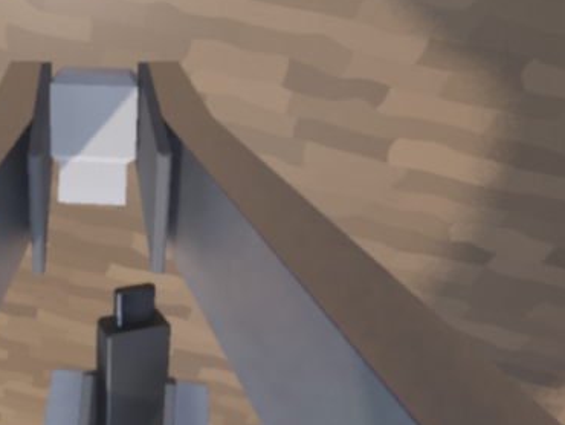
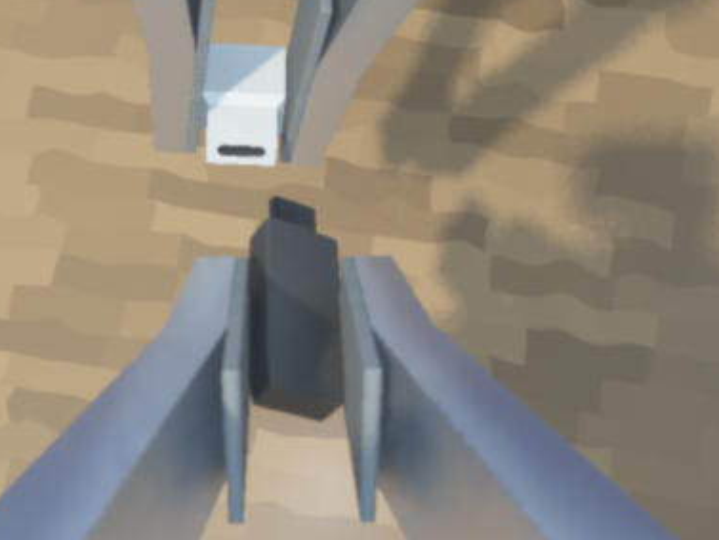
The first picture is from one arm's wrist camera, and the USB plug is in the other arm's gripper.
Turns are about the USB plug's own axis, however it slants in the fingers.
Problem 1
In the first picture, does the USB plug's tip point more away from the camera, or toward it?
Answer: Toward

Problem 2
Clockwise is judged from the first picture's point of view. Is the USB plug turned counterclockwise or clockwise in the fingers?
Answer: Counterclockwise

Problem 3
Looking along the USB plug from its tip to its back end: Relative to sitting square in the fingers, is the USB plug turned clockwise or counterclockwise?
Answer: Counterclockwise

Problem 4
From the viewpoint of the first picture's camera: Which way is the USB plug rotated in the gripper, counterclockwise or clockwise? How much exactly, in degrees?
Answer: Counterclockwise, 28 degrees

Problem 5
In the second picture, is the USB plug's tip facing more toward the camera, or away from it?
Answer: Away
